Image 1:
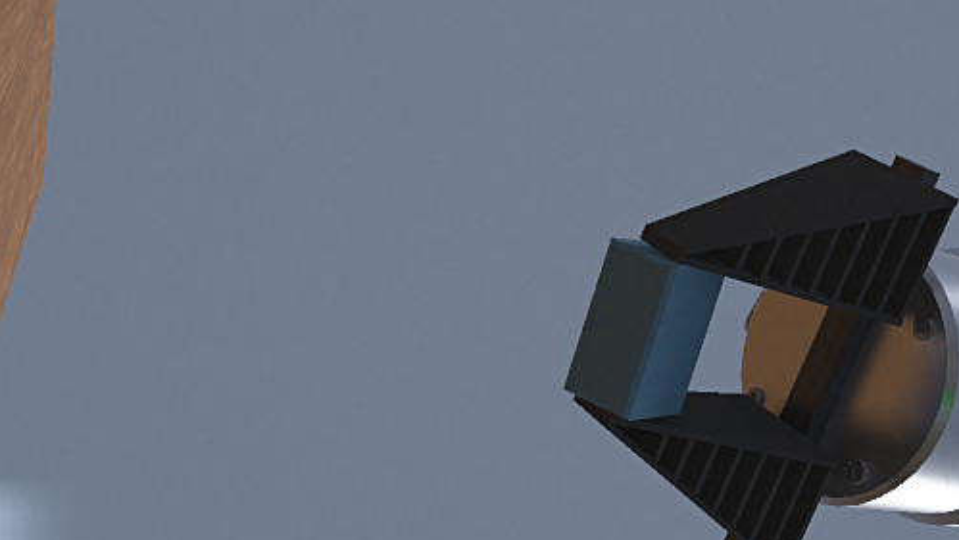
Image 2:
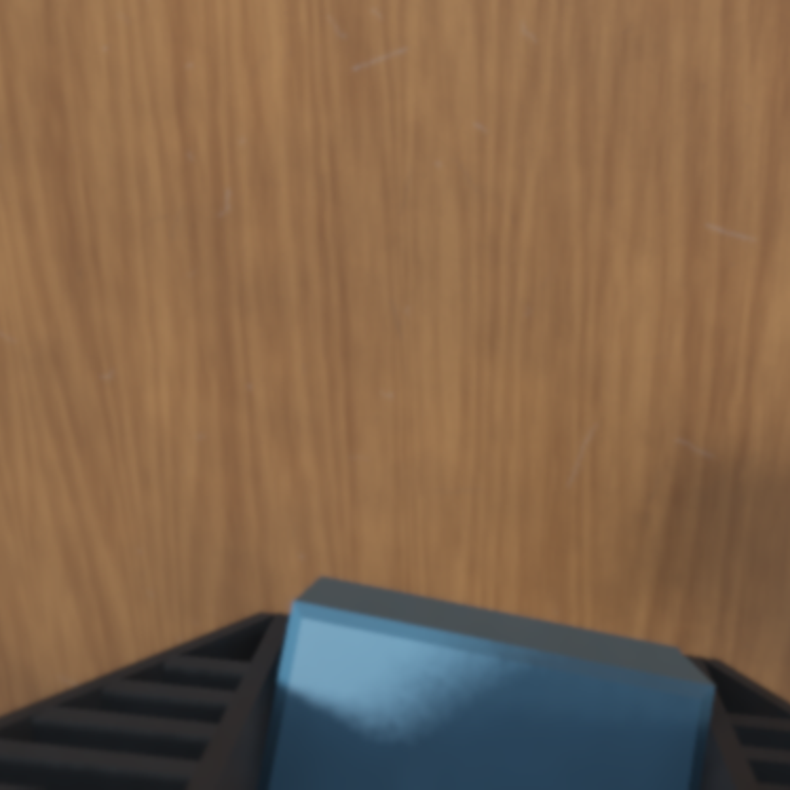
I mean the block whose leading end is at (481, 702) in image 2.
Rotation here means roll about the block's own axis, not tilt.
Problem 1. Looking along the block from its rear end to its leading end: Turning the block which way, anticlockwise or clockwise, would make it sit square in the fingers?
Anticlockwise
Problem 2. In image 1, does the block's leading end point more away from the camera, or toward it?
Toward
